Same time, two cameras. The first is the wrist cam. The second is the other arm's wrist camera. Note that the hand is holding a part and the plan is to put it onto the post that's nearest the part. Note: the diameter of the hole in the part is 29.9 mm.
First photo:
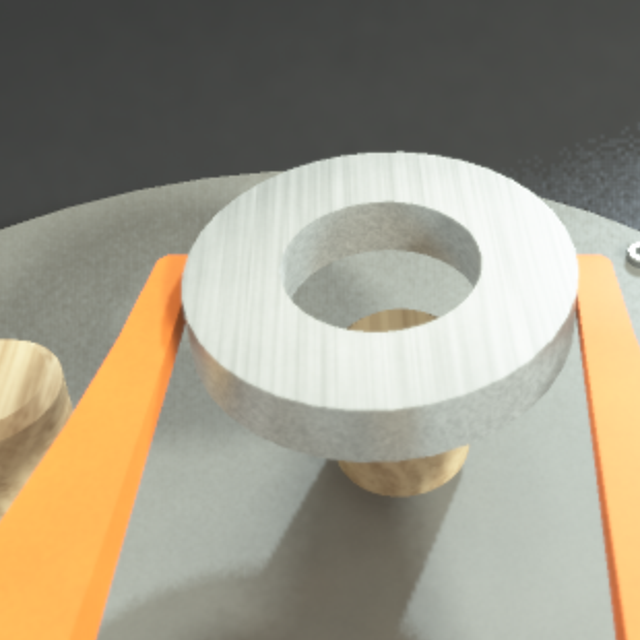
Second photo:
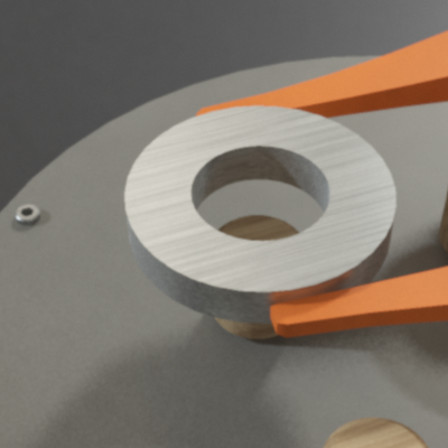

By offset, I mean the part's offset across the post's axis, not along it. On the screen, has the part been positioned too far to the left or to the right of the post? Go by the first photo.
It has been positioned too far to the left.
